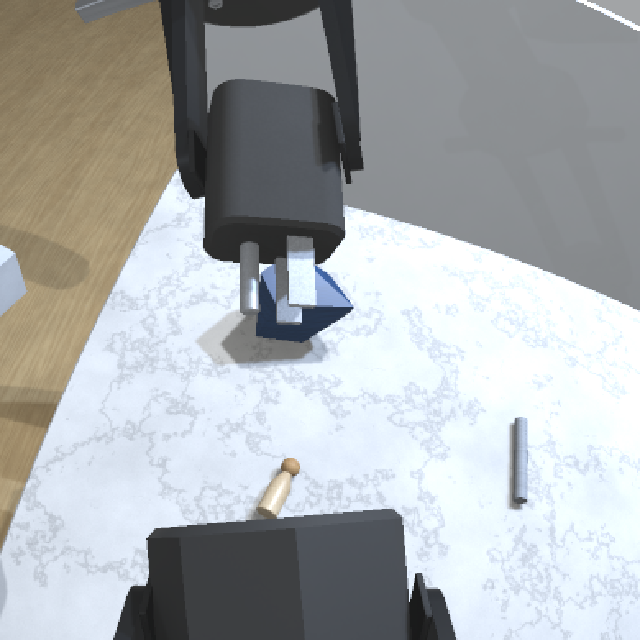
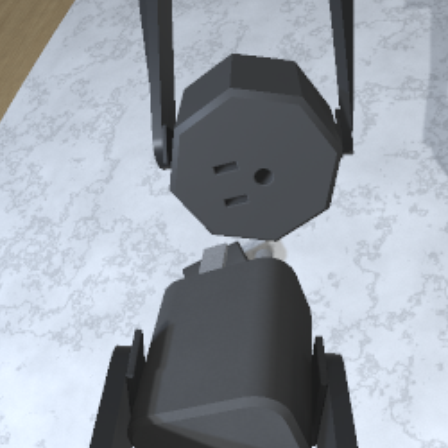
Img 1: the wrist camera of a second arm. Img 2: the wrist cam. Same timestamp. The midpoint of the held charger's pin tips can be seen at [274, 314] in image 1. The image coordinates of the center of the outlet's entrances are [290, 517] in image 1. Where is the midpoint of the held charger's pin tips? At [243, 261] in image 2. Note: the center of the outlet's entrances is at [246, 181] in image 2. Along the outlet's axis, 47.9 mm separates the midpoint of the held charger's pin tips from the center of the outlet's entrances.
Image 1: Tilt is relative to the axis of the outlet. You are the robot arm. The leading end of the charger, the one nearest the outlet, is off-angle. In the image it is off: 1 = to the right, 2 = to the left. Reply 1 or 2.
2
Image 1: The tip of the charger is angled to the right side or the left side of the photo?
It is angled to the left side.
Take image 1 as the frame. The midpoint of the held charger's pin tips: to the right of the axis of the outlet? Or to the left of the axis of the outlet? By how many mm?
0.4 mm right
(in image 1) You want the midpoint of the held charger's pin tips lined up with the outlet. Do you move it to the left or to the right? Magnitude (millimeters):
0.4 mm left
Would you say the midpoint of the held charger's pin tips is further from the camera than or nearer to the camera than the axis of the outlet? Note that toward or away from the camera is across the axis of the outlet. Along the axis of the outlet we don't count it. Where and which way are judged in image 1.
Nearer
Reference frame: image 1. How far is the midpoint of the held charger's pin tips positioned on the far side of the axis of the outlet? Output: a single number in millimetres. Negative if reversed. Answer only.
-2.5
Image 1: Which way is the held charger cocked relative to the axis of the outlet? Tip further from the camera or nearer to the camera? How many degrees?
1 deg further
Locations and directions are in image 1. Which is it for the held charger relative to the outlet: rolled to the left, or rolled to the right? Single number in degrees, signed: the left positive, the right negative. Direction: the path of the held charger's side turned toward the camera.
-6
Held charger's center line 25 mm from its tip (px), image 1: [272, 222]
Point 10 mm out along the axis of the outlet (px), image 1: [286, 474]
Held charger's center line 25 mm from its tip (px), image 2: [235, 323]
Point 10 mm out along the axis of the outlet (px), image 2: [246, 196]
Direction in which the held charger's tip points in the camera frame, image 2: [0.09, -0.58, 0.81]
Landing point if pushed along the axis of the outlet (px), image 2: [244, 174]
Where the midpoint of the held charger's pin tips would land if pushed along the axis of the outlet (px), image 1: [291, 517]
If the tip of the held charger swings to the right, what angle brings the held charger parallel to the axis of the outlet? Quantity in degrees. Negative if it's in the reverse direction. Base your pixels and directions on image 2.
-4
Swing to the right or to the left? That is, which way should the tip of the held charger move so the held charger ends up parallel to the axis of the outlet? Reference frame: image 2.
Left
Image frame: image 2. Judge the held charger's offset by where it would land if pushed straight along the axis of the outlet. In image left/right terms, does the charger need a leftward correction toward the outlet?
No
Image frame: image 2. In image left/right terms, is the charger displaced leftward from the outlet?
Yes
